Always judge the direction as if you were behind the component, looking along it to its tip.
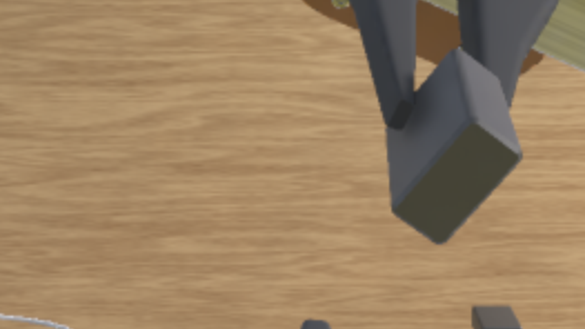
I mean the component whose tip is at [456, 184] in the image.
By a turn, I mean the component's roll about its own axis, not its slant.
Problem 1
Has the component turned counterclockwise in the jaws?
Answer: yes
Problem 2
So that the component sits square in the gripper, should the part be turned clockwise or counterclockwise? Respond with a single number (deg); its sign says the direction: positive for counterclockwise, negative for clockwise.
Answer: -14
